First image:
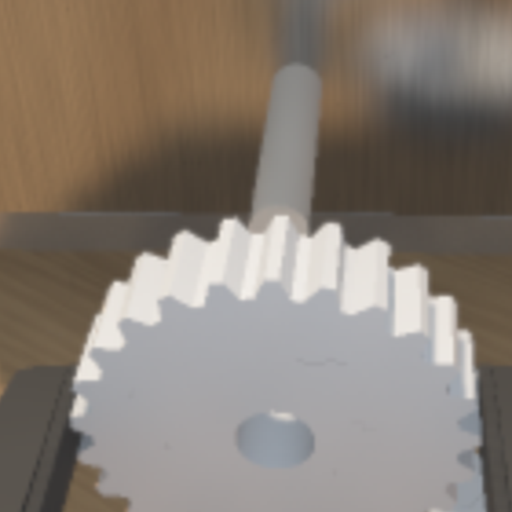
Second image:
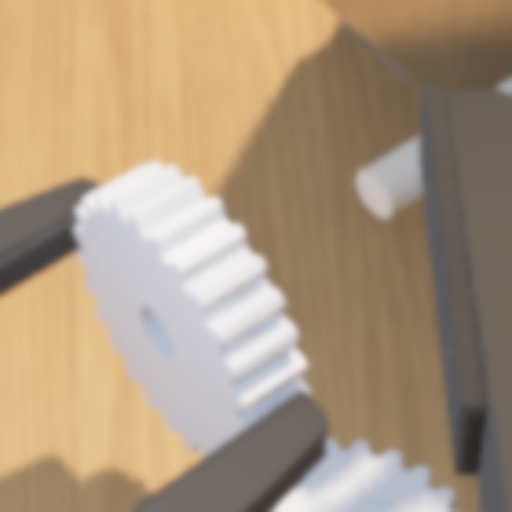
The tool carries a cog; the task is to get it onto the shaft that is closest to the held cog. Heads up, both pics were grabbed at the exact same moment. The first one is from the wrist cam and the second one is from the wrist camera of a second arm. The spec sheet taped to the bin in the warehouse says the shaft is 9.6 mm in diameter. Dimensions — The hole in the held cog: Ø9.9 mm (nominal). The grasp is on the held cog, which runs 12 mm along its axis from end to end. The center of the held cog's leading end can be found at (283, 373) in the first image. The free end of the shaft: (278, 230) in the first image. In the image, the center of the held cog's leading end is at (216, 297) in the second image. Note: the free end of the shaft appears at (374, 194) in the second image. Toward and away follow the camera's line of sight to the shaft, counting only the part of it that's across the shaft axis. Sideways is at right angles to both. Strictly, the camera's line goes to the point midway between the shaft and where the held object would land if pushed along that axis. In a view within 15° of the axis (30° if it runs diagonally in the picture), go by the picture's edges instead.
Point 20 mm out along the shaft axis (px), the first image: (268, 309)
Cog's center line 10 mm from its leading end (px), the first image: (276, 428)
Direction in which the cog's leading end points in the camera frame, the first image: [0.03, -0.60, 0.80]
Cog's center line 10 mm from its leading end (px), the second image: (168, 326)
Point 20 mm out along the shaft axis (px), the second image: (289, 247)
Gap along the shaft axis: 39 mm
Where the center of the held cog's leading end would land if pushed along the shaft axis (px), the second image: (389, 188)
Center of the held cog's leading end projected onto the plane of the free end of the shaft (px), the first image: (301, 204)

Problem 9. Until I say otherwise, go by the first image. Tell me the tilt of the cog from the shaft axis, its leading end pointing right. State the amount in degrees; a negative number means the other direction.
1

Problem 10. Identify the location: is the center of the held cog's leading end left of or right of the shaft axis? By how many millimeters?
3 mm right

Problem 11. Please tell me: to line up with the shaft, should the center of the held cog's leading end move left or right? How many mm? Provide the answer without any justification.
3 mm left

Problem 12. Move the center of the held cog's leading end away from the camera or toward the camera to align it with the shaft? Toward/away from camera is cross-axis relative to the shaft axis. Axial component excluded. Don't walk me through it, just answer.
Away

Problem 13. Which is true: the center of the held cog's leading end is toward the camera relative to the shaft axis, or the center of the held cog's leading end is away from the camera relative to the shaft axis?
Toward

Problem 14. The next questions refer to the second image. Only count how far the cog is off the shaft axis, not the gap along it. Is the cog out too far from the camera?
No
